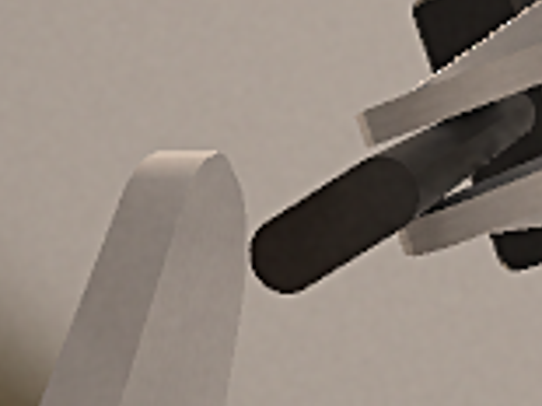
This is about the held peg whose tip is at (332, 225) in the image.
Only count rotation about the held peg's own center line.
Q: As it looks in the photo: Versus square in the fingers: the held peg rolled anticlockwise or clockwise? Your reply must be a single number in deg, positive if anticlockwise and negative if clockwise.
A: 12
